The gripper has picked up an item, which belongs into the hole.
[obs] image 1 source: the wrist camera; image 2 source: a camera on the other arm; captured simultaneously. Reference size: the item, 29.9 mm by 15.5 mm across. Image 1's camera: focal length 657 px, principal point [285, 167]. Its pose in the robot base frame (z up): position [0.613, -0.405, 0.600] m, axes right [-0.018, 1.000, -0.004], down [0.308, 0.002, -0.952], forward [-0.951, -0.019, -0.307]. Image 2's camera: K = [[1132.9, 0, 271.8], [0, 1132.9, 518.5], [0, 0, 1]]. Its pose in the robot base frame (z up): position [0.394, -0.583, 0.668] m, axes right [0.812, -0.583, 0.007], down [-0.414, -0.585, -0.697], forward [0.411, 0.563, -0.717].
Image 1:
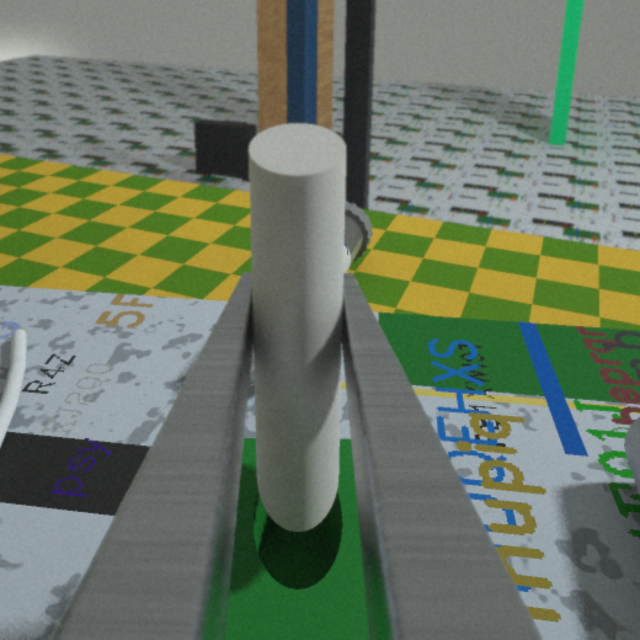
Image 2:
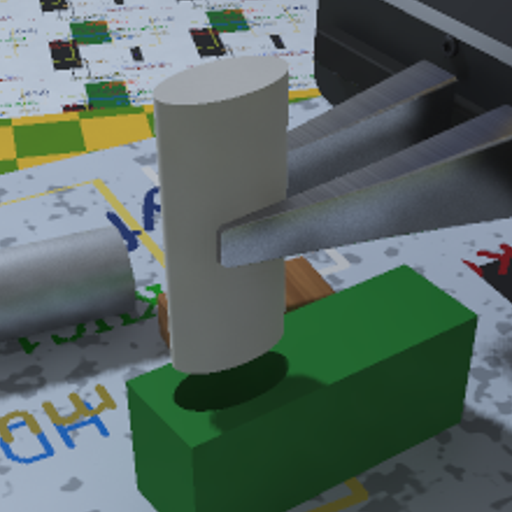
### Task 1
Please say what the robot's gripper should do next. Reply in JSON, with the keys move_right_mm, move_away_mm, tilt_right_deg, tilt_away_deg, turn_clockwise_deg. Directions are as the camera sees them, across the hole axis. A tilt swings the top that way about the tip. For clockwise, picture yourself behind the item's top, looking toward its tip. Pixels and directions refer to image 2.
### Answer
{"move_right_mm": 0.7, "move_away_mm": 0.5, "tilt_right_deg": 0, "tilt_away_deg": 0, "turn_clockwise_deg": 0}
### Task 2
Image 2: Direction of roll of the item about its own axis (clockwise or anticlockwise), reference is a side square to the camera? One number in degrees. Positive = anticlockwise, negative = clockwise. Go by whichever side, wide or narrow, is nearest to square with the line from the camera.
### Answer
+33
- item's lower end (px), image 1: [297, 466]
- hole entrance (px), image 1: [297, 514]
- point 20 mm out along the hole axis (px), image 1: [297, 429]
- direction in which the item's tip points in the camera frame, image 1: [0.01, 0.95, 0.31]
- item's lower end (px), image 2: [228, 345]
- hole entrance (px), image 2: [232, 380]
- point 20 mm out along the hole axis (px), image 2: [230, 311]
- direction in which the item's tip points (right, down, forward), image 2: [-0.01, 0.70, 0.72]
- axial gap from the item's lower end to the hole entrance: 10.8 mm
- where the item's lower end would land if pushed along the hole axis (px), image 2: [229, 381]
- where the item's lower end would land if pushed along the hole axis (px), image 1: [297, 511]
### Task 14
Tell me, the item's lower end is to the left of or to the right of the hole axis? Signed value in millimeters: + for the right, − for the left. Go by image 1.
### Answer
0.0
